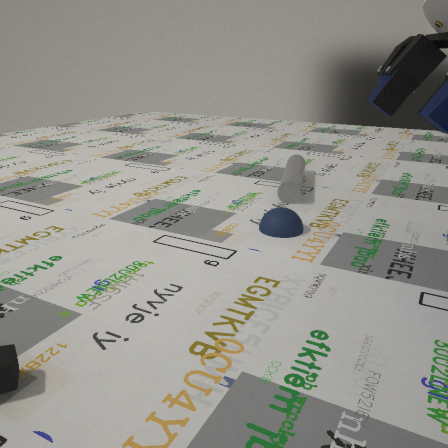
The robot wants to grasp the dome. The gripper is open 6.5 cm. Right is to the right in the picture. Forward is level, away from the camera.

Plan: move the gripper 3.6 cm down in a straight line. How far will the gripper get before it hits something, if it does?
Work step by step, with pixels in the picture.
Path of the gripper's tip: (402, 115) to (393, 173)
Height above the table: 7.8 cm to 4.2 cm
Nothing is in the way.
Answer: All the way
